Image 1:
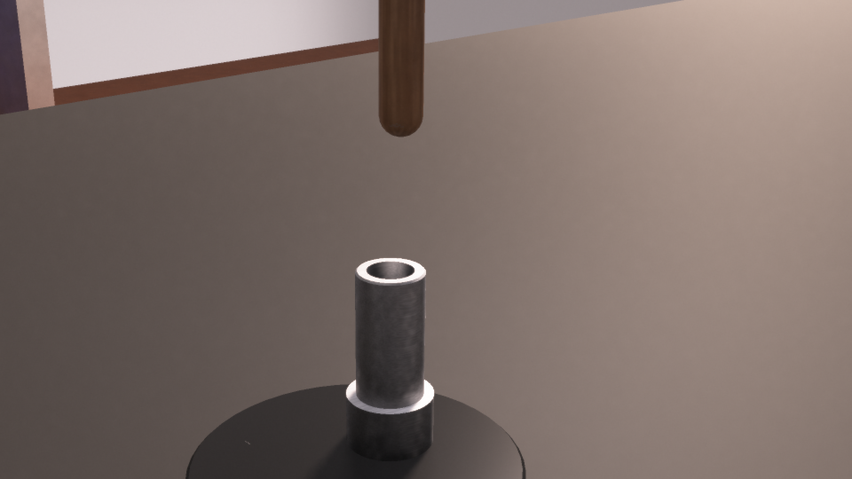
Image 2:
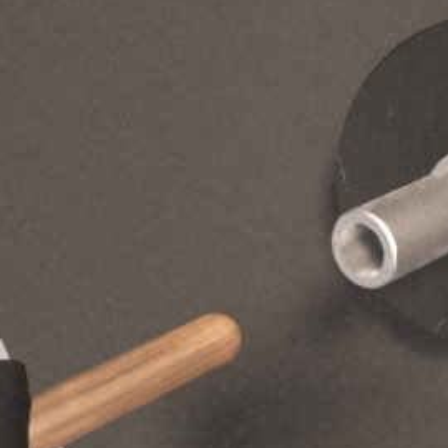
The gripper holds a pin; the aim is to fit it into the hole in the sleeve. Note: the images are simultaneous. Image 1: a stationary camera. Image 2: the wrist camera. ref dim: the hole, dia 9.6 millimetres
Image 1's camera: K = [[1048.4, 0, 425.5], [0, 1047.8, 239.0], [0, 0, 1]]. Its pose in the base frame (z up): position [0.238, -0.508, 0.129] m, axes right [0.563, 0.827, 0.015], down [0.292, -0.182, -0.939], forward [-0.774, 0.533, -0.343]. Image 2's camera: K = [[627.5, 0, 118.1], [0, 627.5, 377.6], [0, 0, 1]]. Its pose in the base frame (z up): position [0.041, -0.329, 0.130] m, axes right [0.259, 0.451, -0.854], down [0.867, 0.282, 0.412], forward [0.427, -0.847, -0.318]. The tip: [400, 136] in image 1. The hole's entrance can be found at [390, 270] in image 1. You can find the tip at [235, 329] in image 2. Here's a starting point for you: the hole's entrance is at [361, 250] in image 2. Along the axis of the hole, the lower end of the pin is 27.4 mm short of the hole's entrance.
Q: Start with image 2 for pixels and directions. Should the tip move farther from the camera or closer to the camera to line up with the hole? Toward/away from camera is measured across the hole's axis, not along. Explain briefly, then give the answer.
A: Image 2: tip at [235, 329], hole at [361, 250]
Image 1: tip at [400, 136], hole at [390, 270]
Let g be the gap along the axis, d the offset away from image 2's camera, and s the offset downward in image 2
s ≈ 2.7 mm
In image 2 it looks 21.0 mm out along the axis: 0.74 g + 0.67 d - 0.01 s = 21.0
In image 1 it looks 24.7 mm out along the axis: 0.93 g - 0.32 d - 0.19 s = 24.7
Solving: g = 27.5 mm, d = 1.0 mm
=> closer
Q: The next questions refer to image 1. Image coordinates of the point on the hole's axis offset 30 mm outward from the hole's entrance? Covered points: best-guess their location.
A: [391, 119]
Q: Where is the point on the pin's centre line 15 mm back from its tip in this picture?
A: [401, 54]
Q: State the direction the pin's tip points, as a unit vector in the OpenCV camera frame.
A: [-0.01, 0.94, 0.34]
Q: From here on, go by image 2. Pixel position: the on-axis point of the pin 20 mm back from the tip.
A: [126, 382]
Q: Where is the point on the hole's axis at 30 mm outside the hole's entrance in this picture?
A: [217, 318]
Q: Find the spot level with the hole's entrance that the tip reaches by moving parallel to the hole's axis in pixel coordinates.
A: [364, 267]
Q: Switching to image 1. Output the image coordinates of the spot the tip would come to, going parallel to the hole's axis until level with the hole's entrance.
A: [399, 274]
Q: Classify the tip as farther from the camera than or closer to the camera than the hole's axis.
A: closer
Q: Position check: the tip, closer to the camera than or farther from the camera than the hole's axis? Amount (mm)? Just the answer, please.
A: 2.2 mm closer
